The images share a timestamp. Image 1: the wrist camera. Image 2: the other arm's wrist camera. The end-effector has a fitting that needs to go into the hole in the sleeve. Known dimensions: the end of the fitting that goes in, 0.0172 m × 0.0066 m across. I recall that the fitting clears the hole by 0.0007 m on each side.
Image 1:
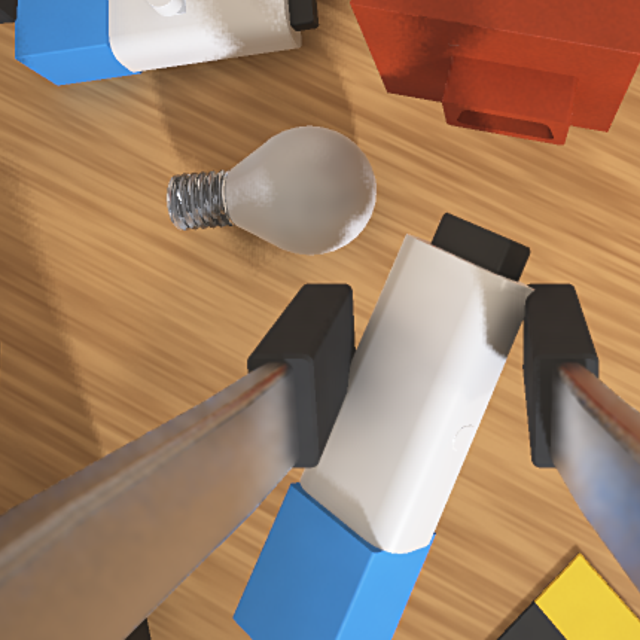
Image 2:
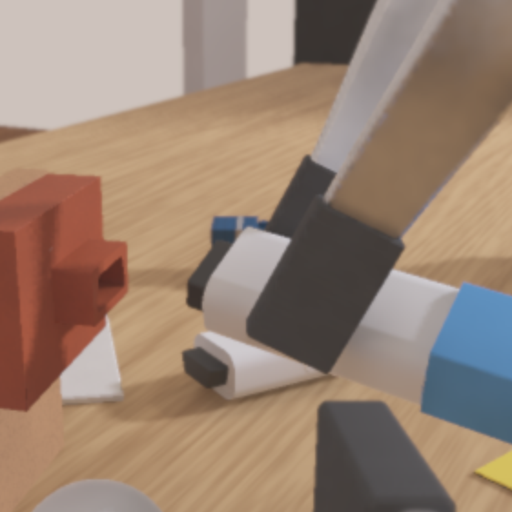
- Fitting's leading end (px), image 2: [203, 270]

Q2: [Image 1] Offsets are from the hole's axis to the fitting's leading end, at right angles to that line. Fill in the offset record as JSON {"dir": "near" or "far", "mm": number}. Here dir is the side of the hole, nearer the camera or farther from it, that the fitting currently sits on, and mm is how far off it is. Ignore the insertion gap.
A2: {"dir": "near", "mm": 4}

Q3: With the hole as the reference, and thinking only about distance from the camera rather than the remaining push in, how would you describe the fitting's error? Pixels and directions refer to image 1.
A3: Closer to the camera than the target
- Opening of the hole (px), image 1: [505, 124]

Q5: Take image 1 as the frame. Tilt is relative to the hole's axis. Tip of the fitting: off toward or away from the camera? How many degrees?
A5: Toward, 10°

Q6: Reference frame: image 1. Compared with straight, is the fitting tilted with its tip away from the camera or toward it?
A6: It's tilted with its tip toward the camera.
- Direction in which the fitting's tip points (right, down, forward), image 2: [-0.86, -0.29, 0.42]
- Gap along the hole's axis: 21 mm
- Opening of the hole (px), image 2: [111, 282]
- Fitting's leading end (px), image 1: [484, 228]
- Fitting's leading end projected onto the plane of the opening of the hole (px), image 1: [507, 116]

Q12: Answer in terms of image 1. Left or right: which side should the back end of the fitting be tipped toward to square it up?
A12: Right

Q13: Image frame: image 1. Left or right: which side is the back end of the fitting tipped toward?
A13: Left
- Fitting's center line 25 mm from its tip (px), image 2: [313, 305]
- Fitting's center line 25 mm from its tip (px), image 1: [426, 363]

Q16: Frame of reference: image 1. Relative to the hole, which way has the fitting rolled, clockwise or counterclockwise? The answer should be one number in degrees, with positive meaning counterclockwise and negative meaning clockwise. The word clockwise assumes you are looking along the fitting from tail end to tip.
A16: 26

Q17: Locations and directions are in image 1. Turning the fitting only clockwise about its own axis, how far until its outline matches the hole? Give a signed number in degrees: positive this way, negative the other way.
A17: 26
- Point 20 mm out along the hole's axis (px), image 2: [199, 289]
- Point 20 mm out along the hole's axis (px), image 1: [484, 228]
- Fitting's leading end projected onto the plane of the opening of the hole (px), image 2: [111, 263]

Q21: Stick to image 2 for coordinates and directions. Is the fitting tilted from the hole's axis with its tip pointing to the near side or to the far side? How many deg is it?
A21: Far side, 9 degrees

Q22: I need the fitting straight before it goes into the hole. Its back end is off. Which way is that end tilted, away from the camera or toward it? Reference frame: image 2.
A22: Toward the camera.
